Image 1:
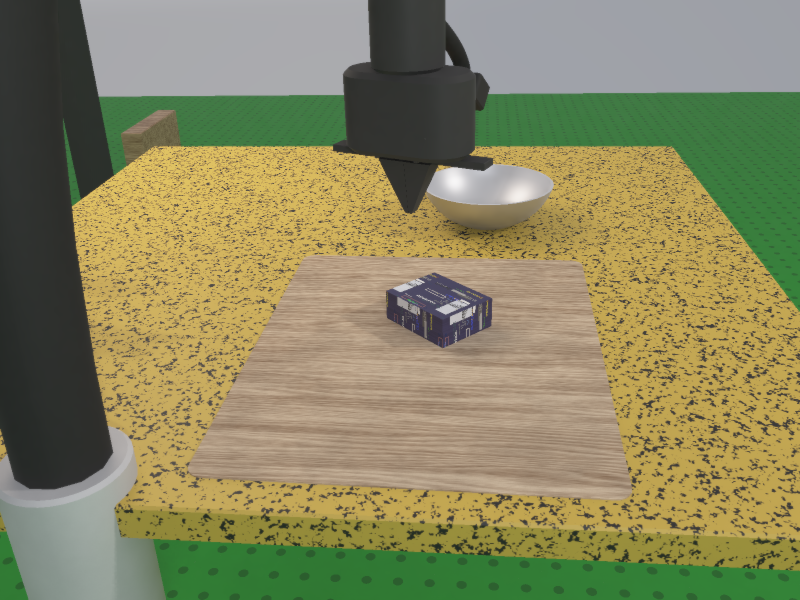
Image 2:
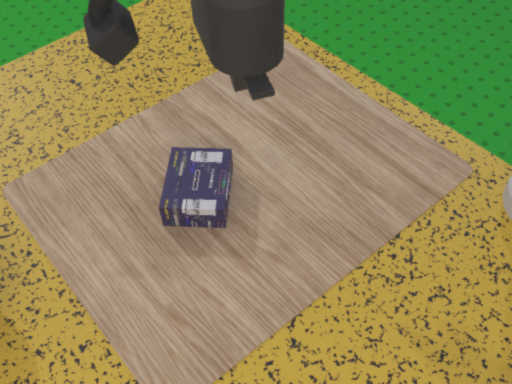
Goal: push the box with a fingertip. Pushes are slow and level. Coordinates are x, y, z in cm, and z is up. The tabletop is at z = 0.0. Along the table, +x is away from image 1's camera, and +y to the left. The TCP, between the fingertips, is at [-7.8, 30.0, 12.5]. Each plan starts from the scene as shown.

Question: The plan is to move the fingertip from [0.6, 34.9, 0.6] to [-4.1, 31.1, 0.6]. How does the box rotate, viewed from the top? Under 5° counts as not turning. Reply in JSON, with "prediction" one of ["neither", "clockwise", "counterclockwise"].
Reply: {"prediction": "counterclockwise"}

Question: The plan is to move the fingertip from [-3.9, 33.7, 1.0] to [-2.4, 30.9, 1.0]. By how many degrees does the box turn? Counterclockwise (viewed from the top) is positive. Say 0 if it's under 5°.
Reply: -19

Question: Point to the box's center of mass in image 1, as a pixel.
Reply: [438, 308]

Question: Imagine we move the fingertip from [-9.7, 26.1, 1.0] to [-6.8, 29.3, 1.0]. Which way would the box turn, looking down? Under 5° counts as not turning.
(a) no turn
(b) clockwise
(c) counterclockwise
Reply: b

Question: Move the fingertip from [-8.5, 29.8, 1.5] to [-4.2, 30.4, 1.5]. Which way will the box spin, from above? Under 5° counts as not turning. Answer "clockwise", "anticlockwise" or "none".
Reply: clockwise

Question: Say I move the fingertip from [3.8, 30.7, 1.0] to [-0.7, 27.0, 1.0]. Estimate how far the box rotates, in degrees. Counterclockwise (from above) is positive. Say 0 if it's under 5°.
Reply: -21

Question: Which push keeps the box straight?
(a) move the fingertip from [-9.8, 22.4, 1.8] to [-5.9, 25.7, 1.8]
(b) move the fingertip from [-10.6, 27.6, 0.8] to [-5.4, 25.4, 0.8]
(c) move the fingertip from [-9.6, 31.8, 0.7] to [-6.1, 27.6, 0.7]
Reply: (a)

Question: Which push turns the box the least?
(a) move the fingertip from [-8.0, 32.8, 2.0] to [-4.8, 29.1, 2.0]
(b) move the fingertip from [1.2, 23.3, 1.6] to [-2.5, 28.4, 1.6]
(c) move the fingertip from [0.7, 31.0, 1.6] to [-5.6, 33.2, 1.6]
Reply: (a)

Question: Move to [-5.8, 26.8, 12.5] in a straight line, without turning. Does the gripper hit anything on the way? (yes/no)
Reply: no
